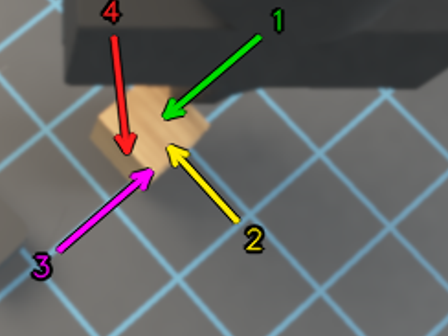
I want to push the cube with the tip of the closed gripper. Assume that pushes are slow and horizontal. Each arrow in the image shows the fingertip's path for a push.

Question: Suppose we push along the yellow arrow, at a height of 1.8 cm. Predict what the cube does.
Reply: It slides along with almost no turn.
